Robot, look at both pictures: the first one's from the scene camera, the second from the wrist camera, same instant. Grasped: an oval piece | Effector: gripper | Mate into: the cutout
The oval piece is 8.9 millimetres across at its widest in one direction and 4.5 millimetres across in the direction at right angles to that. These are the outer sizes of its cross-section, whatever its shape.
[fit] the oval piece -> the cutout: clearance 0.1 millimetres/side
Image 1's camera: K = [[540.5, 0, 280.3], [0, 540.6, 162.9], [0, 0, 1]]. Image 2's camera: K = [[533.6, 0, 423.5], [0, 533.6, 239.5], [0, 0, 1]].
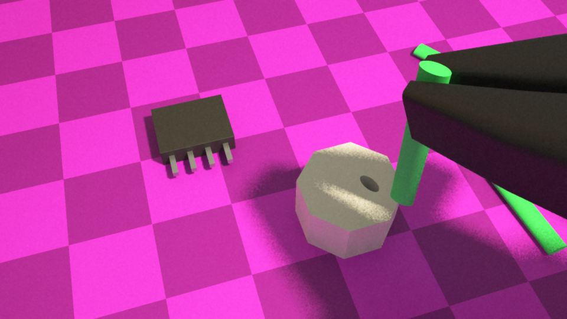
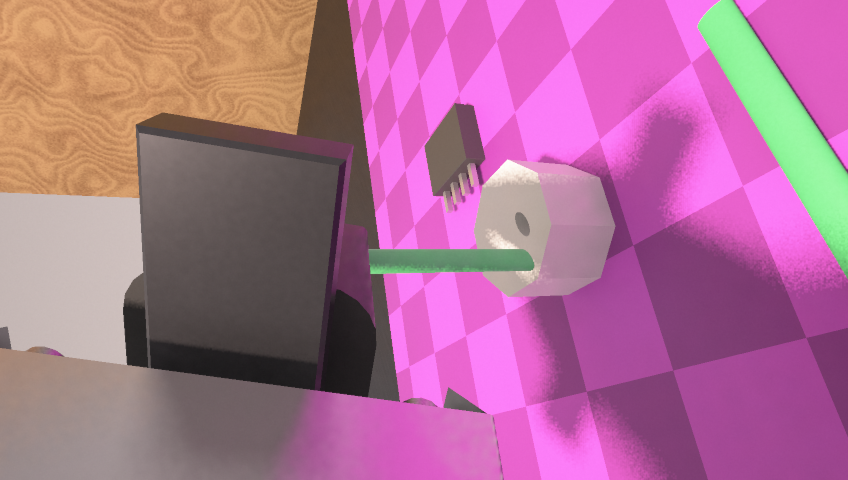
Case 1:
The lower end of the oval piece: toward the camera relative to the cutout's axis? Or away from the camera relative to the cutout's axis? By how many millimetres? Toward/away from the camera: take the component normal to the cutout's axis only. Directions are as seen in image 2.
10.9 mm toward

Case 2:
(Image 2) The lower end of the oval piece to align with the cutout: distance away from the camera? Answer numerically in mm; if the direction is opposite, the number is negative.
10.9

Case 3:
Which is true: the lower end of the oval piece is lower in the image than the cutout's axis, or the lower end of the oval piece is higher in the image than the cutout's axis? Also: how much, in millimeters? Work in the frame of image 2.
9.8 mm lower

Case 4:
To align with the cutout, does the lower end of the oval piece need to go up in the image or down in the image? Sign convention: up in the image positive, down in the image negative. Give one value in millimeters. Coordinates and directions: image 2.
9.8

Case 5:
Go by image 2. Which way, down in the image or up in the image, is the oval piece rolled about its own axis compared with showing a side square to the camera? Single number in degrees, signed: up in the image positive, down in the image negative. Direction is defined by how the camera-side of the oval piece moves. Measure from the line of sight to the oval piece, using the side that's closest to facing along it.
-28.7

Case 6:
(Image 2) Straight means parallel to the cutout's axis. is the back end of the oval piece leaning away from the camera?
yes

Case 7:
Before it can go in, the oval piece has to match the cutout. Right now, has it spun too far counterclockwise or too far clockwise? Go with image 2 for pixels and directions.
counterclockwise

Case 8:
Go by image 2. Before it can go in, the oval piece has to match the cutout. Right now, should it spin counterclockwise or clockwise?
clockwise
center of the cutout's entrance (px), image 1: (369, 183)
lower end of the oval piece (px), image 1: (401, 198)
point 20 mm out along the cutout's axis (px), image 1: (377, 151)
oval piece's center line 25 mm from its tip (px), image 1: (412, 157)
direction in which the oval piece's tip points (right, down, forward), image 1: [0.04, 0.59, 0.81]
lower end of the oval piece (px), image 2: (525, 259)
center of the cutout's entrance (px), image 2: (522, 223)
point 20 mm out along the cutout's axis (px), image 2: (460, 222)
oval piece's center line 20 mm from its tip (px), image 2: (456, 260)
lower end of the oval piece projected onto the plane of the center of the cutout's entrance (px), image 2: (545, 259)
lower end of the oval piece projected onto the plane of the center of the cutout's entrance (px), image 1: (398, 208)
